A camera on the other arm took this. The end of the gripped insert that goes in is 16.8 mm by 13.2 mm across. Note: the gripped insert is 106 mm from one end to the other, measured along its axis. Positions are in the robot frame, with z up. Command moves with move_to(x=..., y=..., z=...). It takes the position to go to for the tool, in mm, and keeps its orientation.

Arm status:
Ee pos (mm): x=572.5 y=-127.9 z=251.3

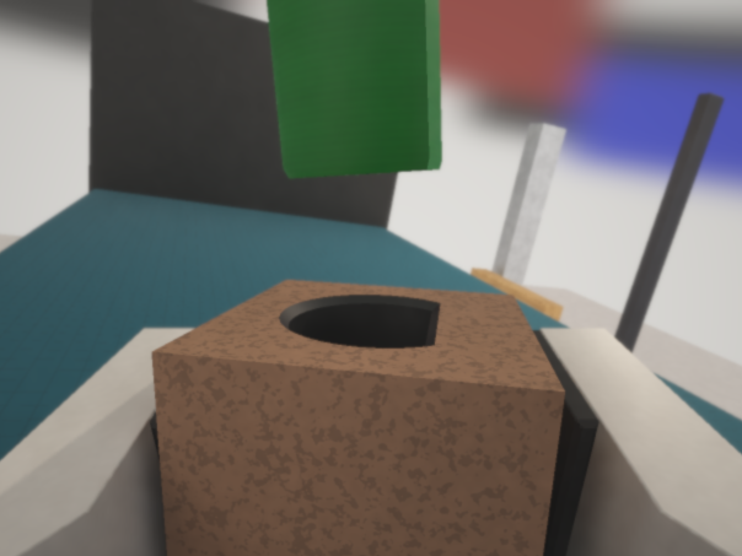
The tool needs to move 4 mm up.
move_to(x=572.5, y=-127.9, z=255.3)
